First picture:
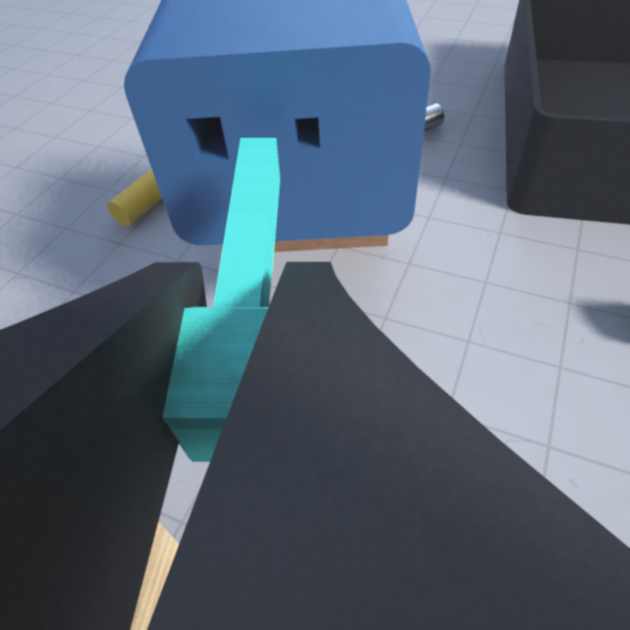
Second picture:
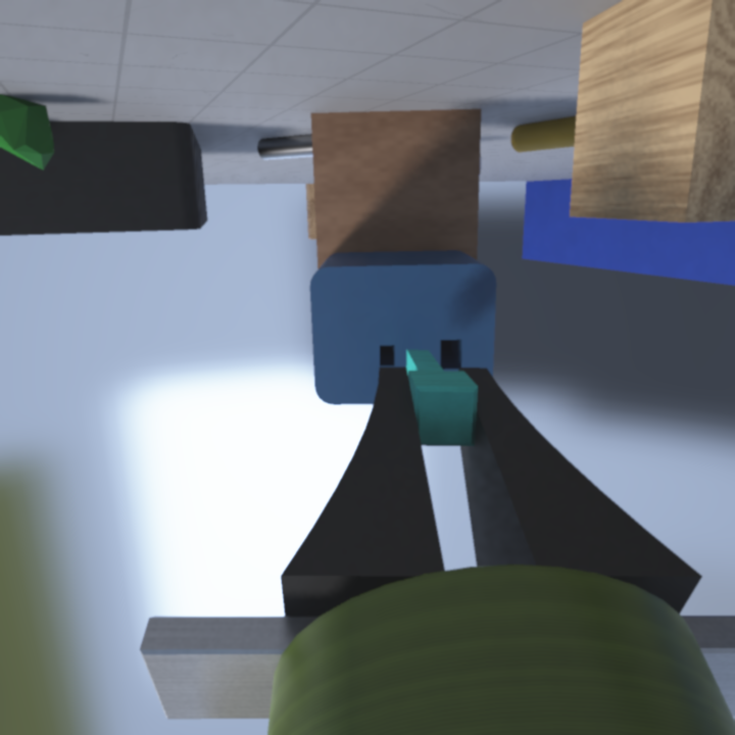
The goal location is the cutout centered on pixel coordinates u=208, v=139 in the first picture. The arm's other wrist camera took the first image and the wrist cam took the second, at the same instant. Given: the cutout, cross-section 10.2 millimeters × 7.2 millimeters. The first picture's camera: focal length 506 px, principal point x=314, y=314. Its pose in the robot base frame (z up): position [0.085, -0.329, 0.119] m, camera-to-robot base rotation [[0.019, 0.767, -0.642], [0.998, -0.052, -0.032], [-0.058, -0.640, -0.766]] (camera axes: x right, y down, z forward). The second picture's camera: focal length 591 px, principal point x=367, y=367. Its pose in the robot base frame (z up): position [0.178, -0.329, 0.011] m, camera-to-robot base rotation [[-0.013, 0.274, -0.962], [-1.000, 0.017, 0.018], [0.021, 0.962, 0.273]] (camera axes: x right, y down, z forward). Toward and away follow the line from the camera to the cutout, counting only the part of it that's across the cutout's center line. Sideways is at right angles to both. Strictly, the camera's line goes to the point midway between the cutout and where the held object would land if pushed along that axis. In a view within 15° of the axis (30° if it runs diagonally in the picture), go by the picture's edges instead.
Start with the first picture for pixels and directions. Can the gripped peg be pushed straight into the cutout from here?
Not yet. Swing the gripped peg's back end 4.9 deg toward the viewer, pivoting on its leading end. Twist it 2.1 deg anticlockwise, as seen from its back end. Move the gripped peg 11.2 mm to the left and 4.3 mm away from the viewer. Then guide it straight in.
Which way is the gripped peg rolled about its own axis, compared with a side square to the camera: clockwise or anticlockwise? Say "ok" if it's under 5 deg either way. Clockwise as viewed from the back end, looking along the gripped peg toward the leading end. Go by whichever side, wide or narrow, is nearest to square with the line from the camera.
Anticlockwise
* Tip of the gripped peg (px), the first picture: x=261, y=159
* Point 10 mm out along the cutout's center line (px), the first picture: x=202, y=166
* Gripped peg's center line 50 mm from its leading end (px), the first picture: x=234, y=380
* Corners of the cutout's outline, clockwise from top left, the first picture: x=185, y=118, x=220, y=116, x=229, y=159, x=197, y=161
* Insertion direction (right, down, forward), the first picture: [-0.02, -0.77, 0.64]
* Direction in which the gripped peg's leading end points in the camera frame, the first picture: [0.02, -0.81, 0.58]
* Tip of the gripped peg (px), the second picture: x=417, y=365
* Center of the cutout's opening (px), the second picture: x=451, y=354
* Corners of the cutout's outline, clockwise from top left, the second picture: x=440, y=339, x=462, y=339, x=461, y=369, x=440, y=369
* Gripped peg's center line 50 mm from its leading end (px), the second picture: x=439, y=405
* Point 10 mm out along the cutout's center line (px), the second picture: x=454, y=362
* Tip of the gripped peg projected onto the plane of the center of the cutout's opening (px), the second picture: x=415, y=357
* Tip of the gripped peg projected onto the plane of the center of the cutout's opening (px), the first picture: x=263, y=133
